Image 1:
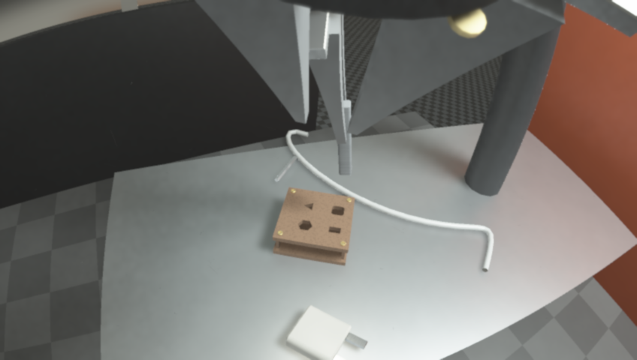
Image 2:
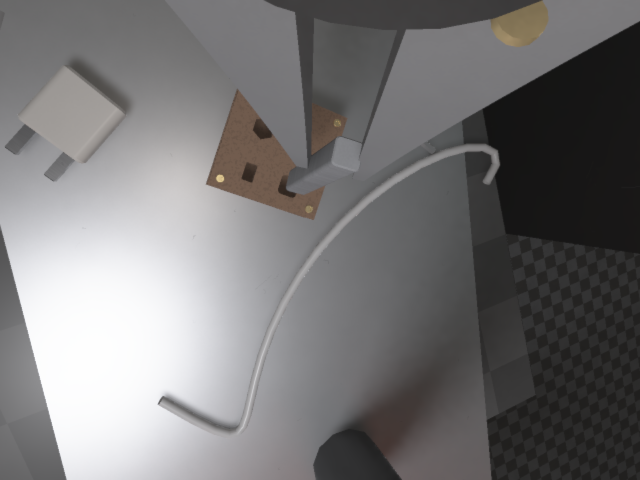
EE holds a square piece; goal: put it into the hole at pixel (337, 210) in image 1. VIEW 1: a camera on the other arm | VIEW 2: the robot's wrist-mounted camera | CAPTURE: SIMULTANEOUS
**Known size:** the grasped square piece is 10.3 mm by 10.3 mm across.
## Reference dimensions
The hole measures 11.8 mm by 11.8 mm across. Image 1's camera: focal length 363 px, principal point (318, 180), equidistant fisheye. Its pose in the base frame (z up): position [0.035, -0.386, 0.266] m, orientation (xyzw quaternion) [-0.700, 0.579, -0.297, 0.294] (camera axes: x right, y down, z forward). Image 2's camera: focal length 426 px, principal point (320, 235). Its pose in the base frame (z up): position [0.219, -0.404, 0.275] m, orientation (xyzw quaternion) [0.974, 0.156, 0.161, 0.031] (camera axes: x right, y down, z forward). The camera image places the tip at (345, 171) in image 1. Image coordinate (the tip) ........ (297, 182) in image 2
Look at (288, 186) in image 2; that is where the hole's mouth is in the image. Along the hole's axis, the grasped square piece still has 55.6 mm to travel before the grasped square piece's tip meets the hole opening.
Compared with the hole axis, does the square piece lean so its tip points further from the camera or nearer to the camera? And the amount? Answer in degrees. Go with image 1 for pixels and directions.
2.0 degrees further
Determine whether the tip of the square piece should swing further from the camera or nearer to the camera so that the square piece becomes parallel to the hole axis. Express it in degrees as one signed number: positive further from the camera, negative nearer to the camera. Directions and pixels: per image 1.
-2.0
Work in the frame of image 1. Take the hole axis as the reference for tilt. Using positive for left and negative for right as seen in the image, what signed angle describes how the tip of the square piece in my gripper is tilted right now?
-7.9°
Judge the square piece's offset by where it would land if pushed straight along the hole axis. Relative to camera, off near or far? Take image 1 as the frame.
Near
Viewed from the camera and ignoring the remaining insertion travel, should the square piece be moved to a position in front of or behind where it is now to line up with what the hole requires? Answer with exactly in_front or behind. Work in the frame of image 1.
behind
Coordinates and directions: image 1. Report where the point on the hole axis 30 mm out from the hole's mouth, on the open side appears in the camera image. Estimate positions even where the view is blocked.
(341, 187)
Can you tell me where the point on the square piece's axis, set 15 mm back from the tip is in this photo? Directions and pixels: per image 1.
(345, 157)
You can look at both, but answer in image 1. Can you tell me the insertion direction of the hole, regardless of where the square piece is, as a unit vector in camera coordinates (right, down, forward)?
[-0.07, 0.76, 0.65]
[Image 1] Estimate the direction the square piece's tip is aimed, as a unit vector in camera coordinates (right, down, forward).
[0.07, 0.75, 0.66]
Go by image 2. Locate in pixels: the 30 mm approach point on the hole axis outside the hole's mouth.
(301, 186)
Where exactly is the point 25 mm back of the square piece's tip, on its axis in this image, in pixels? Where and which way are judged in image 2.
(313, 173)
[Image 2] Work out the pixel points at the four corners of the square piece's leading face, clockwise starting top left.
(290, 170), (309, 175), (304, 194), (286, 189)
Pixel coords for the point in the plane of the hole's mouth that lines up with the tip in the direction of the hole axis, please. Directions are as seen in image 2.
(274, 183)
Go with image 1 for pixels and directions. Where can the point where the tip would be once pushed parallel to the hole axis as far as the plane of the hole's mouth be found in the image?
(337, 217)
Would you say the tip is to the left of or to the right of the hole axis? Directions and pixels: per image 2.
left
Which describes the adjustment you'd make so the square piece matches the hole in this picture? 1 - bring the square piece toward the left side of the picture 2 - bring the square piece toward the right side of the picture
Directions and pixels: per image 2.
2
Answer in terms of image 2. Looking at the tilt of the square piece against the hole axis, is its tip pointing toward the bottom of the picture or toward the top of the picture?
down
